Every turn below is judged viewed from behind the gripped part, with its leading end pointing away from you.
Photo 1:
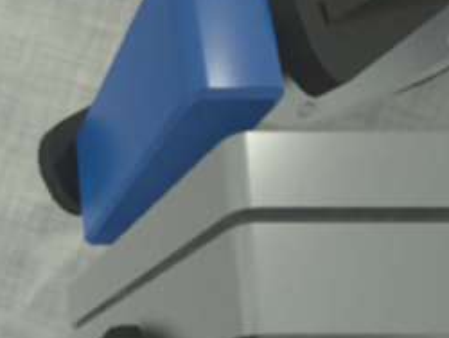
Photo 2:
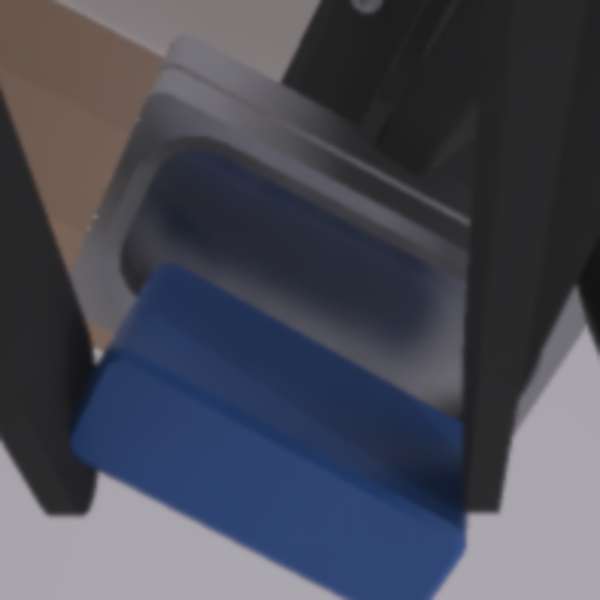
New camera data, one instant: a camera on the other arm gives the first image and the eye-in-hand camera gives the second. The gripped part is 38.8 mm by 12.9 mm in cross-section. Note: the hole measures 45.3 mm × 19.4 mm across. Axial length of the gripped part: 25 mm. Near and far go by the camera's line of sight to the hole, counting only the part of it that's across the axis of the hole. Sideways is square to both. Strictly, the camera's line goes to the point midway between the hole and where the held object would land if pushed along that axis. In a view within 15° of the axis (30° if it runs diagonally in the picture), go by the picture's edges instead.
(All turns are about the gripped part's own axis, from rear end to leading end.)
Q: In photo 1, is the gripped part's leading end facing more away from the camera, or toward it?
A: Toward
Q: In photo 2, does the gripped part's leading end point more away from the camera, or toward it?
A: Away
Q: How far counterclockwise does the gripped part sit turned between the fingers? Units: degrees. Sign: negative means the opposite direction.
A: -30.0
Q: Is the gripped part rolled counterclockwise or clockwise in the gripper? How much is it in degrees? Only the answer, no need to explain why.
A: 30.0° clockwise
